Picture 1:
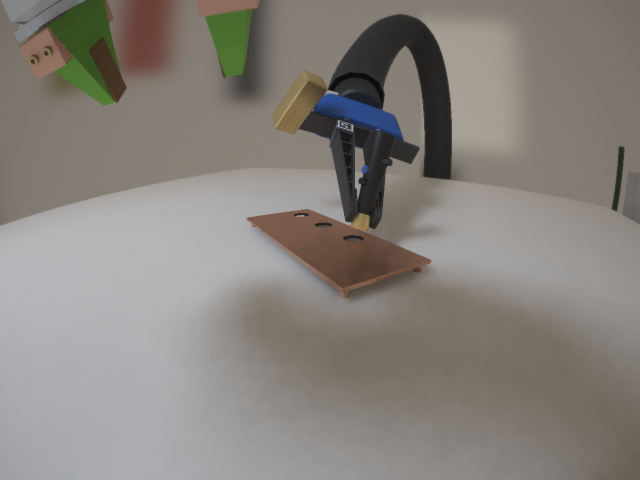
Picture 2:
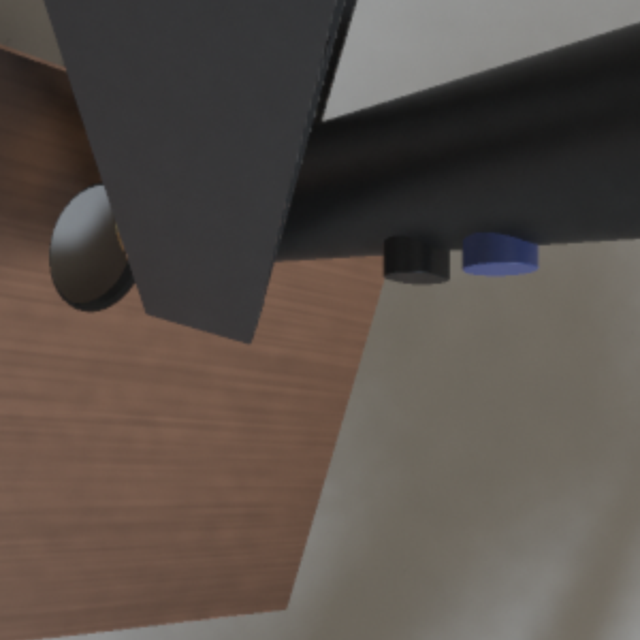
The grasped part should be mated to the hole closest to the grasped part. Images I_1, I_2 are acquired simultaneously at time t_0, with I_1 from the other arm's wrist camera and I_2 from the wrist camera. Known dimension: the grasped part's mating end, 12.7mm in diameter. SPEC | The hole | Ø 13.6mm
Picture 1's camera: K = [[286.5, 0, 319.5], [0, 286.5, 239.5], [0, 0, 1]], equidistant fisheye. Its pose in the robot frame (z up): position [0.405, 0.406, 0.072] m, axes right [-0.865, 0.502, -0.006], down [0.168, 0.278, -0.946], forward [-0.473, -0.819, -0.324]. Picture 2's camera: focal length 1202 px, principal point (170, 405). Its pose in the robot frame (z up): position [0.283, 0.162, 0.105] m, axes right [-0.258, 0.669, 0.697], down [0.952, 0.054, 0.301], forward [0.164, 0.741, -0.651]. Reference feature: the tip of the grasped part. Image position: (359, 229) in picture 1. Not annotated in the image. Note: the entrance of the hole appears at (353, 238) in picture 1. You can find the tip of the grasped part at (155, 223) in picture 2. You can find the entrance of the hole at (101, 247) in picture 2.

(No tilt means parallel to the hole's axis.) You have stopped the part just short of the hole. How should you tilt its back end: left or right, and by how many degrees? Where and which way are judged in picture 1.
Left, 13.6°

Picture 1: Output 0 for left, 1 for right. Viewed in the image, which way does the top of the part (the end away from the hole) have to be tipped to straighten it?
0

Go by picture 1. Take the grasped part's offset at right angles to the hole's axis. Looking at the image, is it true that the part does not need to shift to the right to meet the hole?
Yes

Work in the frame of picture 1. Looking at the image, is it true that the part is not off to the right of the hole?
No

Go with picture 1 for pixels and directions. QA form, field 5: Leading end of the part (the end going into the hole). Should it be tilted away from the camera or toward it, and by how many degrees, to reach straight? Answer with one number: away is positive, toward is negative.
13.4°

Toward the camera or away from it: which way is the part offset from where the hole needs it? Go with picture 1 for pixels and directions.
Away

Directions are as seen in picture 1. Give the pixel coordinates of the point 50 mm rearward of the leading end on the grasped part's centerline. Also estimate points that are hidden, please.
(377, 160)

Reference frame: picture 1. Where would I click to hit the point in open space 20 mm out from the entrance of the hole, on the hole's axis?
(353, 210)

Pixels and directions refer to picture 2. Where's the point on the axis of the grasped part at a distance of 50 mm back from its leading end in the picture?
(610, 138)

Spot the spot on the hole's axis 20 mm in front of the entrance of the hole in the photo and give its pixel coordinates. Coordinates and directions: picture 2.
(233, 291)

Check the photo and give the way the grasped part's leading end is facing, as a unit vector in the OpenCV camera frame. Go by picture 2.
[-0.72, 0.03, 0.69]

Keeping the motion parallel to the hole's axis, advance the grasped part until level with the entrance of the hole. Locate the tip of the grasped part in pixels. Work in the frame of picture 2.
(116, 211)

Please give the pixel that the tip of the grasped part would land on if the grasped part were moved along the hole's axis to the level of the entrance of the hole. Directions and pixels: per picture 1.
(358, 237)

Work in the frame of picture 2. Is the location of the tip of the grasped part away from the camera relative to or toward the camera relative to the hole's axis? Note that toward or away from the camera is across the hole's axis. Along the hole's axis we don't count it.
away
